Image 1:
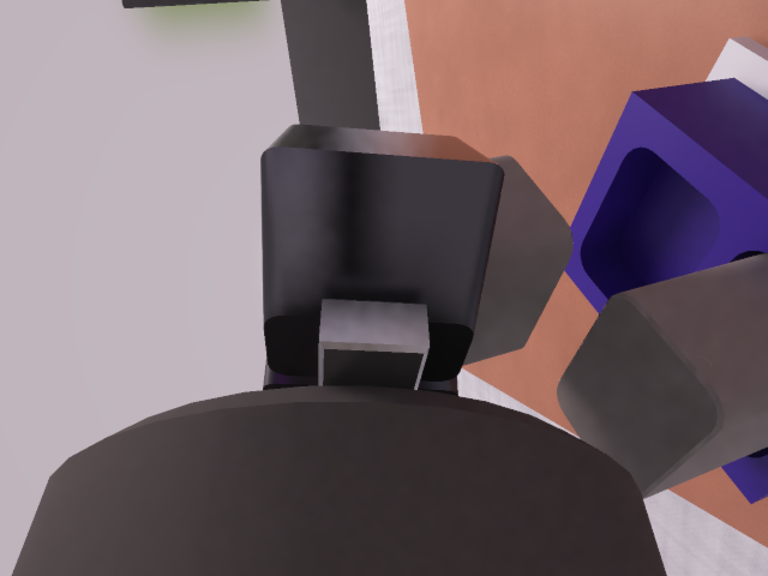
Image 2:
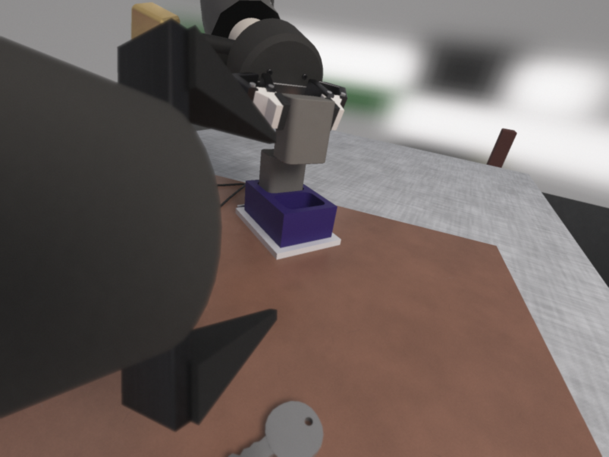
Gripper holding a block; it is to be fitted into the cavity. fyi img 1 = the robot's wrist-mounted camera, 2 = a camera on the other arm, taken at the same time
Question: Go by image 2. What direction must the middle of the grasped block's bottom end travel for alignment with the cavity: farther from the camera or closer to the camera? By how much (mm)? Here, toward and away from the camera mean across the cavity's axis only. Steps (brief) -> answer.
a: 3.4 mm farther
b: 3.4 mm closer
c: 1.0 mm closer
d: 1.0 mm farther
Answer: Image 2: leading end at [299, 159], cavity at [299, 200]
Image 1: leading end at [513, 256], cavity at [639, 243]
Let g be the gap along the axis, d the offset away from image 2's camera, and s the offset to the right in image 2
s ≈ -5.2 mm
In image 2 it looks 35.0 mm out along the axis: 0.92 g + 0.38 d = 35.0
In image 1 it looks -3.7 mm across the axis (down is positive): 1.0 d + 0.05 s = -3.7
Solving: g = 39.5 mm, d = -3.4 mm
So: a
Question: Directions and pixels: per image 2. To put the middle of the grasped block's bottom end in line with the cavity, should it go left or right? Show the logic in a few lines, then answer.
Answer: Leading end at [299, 159], cavity at [299, 200]
Gap along the axis ≈ 39.3 mm
Pushed straight in, it lands at [294, 200]
Its miss has a component of 5.5 px left
Scale that way ≈ 1.07 px/mm
Offset = 5.5 / 1.07 = 5.1 mm
So: right
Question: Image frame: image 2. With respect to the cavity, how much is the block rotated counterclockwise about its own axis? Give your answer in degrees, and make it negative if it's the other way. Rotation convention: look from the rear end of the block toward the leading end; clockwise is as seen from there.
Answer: -2
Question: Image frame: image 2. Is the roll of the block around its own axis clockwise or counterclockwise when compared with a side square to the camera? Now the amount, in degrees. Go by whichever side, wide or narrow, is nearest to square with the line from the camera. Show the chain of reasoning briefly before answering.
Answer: Across its leading end, its midline runs from [279, 159] to [317, 158]
Square to the camera, that would run from [277, 156] to [321, 162]
So it's rolled about 32° counterclockwise
So: counterclockwise, 32°
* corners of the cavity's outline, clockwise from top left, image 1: [635, 135], [732, 220], [642, 341], [574, 259]
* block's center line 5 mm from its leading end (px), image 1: [494, 261]
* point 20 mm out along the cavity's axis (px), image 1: [574, 258]
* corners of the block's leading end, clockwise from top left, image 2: [272, 154], [309, 154], [326, 163], [287, 165]
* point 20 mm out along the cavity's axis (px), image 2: [302, 179]
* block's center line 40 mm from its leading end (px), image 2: [305, 110]
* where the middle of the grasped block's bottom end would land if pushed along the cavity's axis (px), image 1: [650, 225]
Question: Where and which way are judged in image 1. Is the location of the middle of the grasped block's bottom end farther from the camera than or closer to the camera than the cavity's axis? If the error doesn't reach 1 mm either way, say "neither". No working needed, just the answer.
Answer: closer
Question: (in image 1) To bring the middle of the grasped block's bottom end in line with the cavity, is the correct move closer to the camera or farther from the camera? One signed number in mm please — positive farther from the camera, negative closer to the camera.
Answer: 5.0
